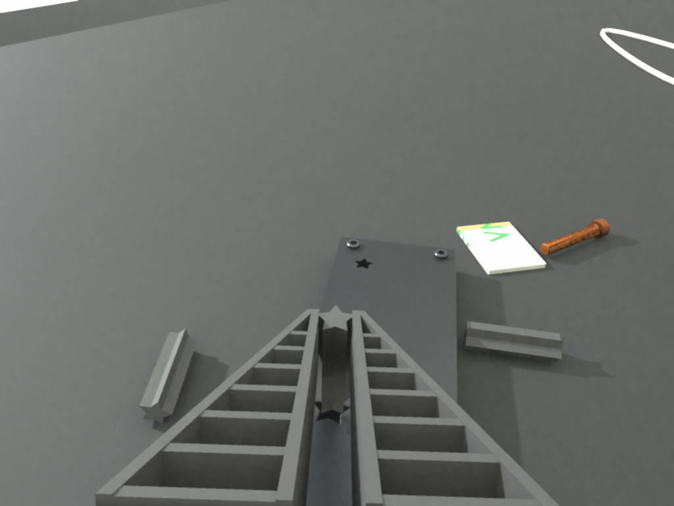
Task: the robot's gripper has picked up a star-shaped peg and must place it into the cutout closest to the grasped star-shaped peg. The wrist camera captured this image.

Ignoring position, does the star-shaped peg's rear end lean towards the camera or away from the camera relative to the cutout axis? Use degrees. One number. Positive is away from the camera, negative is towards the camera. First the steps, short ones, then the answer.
If it were straight, the star-shaped peg would be seen about 41° from end-on
It's seen about 39° from end-on
Its rear end leans 41 - 39 = 2° towards the camera, so its tip points away from the camera
Answer: -2
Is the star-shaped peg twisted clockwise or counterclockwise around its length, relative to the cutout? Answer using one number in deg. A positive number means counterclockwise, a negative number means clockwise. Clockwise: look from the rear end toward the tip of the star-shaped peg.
8
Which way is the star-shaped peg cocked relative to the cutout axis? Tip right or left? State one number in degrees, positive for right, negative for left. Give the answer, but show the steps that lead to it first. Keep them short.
Tip at (332, 401)
20 mm back along its center line: (334, 346)
If it were straight, that would be at (334, 345)
The difference has a component of 0.3 px right
At about 4.18 px/mm, that's 0.3 / 4.18 = 0.1 mm
Its rear end leans asin(0.1 / 20) = 0° that way
Answer: 0
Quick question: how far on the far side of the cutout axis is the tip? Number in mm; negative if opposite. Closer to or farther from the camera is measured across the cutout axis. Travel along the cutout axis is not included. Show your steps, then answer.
Tip at (332, 401), cutout at (330, 409)
Gap along the axis ≈ 3.9 mm
Pushed straight in, it lands at (332, 411)
Its miss has a component of 2.1 px towards the camera
Scale that way ≈ 3.03 px/mm
Offset = 2.1 / 3.03 = 0.7 mm
Answer: -0.7
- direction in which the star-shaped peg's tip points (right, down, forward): [-0.03, 0.81, 0.59]
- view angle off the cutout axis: 40°
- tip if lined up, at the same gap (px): (331, 399)
